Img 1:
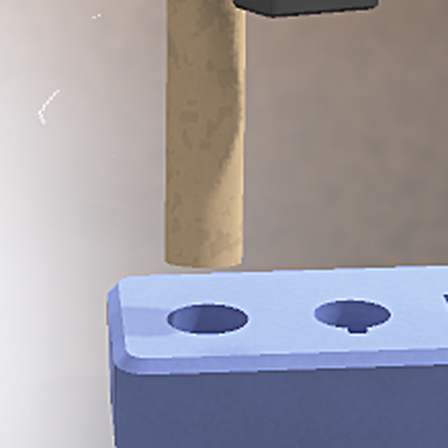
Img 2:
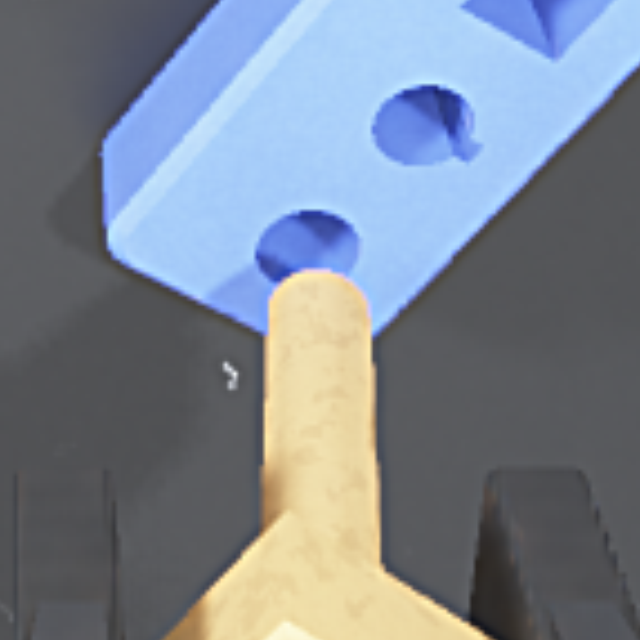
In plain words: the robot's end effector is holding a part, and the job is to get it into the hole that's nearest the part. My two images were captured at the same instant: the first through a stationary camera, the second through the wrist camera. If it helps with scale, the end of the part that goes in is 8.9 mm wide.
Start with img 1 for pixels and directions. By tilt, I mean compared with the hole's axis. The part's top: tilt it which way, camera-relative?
Toward the camera.
